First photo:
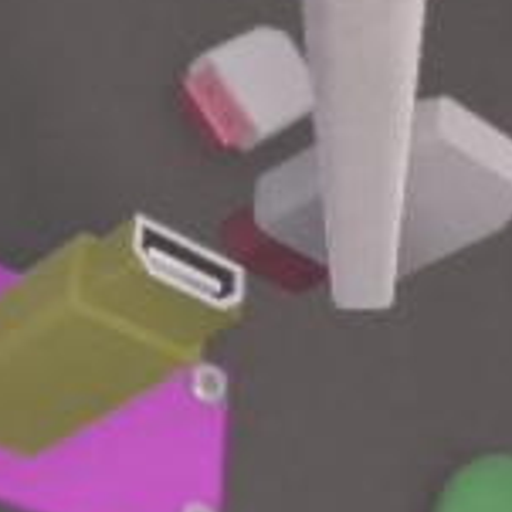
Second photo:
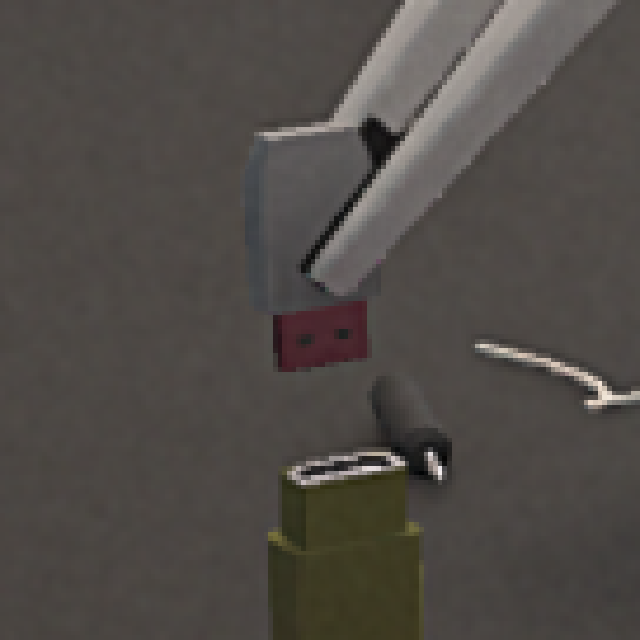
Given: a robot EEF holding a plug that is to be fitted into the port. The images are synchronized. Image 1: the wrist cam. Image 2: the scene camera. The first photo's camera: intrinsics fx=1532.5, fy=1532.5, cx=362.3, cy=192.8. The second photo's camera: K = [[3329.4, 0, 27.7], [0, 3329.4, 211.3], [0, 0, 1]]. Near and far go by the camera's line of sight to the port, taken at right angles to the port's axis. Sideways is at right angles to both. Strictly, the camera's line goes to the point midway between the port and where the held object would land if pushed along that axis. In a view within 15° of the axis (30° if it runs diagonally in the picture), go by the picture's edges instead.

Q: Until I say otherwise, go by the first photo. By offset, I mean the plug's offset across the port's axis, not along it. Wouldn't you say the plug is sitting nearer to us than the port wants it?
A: Yes
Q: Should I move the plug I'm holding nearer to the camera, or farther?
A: I should move it farther.
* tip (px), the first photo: [263, 263]
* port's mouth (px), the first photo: [189, 266]
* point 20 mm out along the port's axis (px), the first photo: [299, 196]
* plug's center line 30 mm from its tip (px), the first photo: [456, 161]
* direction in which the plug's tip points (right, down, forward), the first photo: [-0.70, 0.37, 0.61]
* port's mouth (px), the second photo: [343, 467]
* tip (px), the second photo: [319, 362]
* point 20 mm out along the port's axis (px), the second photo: [340, 334]
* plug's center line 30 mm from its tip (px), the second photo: [307, 159]
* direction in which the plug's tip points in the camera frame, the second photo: [0.07, 0.98, 0.19]
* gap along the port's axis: 14.1 mm
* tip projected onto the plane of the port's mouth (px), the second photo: [321, 455]
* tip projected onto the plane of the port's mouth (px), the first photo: [185, 310]
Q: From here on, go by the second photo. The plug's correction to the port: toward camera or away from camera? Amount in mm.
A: Toward camera, 5.6 mm.
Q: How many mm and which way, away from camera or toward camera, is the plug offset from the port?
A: 5.6 mm away from the camera.
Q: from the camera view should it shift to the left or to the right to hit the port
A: to the right
